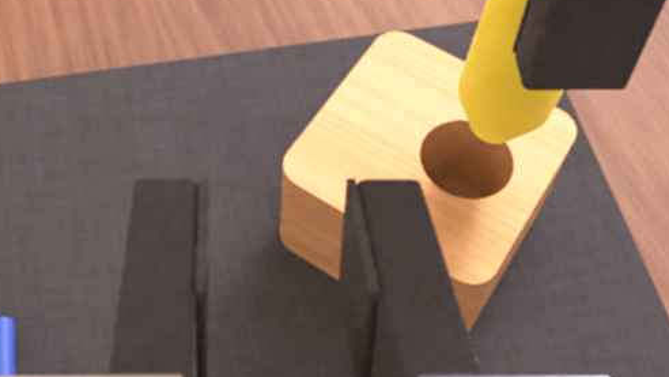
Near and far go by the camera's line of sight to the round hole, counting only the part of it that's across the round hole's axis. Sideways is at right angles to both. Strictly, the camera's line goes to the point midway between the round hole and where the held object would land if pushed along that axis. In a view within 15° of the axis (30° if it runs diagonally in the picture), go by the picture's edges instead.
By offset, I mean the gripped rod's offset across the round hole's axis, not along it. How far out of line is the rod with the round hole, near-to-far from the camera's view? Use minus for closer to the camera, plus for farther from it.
+5.4 mm
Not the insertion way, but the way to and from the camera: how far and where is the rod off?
5.4 mm too far from the camera
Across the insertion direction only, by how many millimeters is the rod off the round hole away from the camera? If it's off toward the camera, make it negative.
+5.4 mm
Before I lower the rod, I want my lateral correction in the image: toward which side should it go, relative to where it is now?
The left.
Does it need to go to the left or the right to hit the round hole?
left
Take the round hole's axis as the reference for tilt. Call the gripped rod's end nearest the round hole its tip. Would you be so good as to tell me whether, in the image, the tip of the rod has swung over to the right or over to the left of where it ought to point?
It has swung 1.9° over to the left.
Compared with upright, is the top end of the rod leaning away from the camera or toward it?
toward
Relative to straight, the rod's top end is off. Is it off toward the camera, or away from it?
toward
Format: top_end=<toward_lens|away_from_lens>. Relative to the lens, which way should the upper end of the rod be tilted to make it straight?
top_end=away_from_lens
